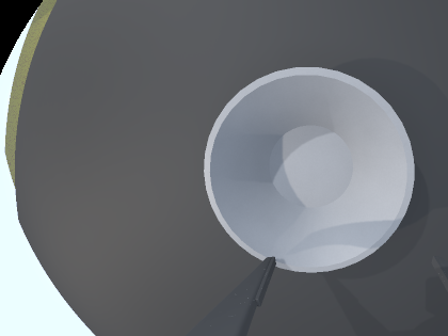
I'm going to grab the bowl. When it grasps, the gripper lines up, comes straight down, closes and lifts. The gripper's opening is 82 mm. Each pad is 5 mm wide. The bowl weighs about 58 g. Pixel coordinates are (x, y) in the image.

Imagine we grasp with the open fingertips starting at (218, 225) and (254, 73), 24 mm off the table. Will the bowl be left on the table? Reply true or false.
true
